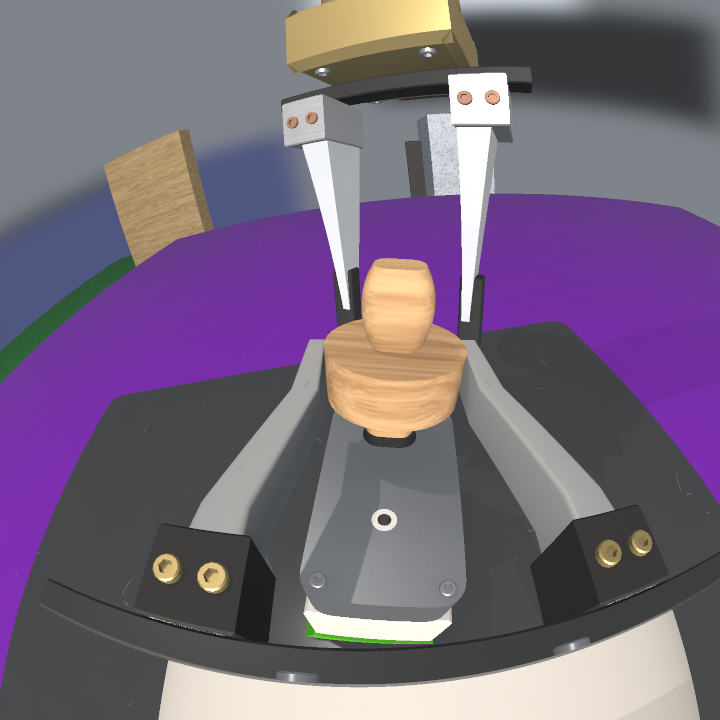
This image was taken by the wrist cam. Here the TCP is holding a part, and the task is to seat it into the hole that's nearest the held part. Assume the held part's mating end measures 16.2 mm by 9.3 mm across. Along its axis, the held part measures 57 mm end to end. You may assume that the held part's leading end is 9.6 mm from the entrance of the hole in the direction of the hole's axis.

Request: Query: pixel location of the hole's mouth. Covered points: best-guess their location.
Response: [389, 434]
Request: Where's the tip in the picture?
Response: [389, 427]
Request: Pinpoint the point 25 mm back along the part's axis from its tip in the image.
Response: [393, 368]
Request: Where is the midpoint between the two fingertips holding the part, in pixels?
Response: [392, 358]
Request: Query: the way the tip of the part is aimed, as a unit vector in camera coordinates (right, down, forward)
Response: [0.00, 0.81, 0.59]
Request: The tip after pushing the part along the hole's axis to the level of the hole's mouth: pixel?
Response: [387, 445]
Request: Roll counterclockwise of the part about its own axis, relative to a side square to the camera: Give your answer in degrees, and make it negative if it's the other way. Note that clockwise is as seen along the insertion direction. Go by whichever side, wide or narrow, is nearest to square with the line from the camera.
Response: 1
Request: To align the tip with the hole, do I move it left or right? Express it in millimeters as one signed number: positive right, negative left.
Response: 0.3
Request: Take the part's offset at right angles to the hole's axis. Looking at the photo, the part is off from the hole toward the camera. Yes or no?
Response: Yes
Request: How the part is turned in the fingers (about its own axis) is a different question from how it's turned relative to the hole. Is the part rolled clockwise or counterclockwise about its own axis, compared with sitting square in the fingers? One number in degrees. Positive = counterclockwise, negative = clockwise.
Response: -6
